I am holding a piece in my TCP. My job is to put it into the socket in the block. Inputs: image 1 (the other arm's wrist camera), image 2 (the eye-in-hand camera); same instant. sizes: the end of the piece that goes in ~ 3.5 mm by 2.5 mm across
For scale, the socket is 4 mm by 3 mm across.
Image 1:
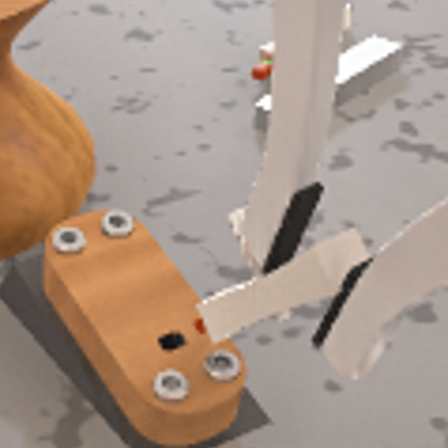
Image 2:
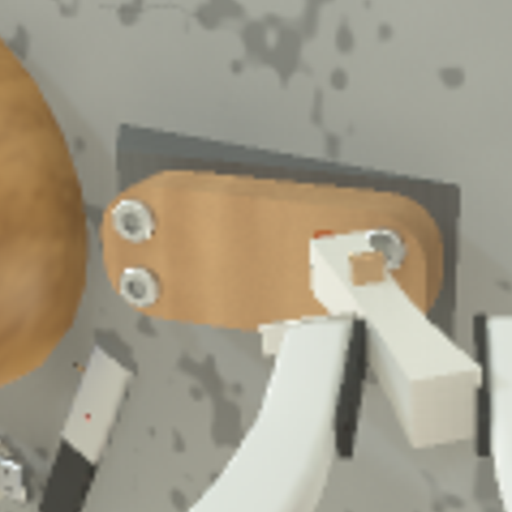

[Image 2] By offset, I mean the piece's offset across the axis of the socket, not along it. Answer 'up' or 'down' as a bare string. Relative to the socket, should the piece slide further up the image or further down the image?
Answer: down

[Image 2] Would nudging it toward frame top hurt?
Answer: Yes

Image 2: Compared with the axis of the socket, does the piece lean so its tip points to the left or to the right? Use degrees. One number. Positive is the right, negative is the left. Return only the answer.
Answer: -33

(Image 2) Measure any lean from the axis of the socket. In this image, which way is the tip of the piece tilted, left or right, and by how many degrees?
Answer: Left, 33 degrees

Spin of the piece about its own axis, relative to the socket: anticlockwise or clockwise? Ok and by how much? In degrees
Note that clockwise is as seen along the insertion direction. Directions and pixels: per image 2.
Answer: Can't tell exactly from this view: probably between 15° clockwise and 24° anticlockwise. I'd look again from closer, or from another side.

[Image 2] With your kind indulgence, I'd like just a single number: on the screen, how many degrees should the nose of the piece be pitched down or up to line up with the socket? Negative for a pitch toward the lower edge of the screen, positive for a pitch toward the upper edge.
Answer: -2°

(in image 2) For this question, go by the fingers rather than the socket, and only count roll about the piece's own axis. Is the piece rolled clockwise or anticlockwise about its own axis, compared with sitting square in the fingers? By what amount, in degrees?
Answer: Unclear from this view: probably between 33° clockwise and 6° anticlockwise. I'd look again from closer, or from another side.

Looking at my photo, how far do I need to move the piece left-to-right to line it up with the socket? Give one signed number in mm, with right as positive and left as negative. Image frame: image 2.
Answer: -1.5 mm

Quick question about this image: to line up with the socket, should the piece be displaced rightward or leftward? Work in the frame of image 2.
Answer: It should be displaced leftward.
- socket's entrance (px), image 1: (171, 341)
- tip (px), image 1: (204, 323)
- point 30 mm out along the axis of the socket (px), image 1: (194, 203)
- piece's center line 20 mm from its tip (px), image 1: (258, 299)
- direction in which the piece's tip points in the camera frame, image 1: [-0.35, 0.20, 0.92]
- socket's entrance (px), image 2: (323, 271)
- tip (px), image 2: (323, 243)
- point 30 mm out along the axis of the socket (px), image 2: (226, 363)
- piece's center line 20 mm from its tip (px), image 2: (367, 302)
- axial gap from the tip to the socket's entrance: 3.1 mm
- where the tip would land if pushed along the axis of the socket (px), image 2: (332, 236)
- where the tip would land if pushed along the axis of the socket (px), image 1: (202, 336)

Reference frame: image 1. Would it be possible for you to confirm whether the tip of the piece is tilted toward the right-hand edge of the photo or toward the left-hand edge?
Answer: It is tilted toward the left-hand edge.

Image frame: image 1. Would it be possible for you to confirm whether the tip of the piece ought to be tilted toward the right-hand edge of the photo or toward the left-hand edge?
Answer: It ought to be tilted toward the right-hand edge.
